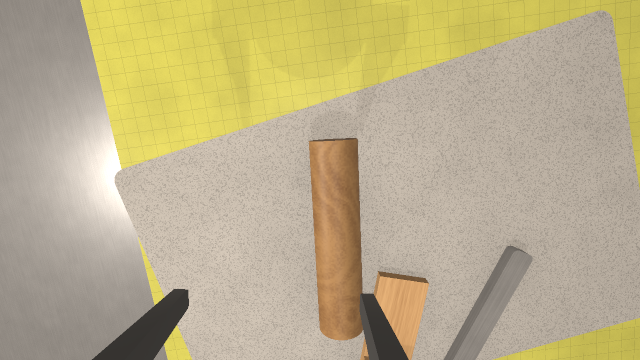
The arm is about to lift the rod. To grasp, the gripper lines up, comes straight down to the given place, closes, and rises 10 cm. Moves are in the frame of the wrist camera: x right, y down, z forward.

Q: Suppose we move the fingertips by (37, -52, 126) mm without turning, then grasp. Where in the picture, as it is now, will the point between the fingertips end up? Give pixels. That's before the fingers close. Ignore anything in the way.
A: (337, 184)

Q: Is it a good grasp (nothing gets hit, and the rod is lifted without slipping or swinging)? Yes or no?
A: Yes
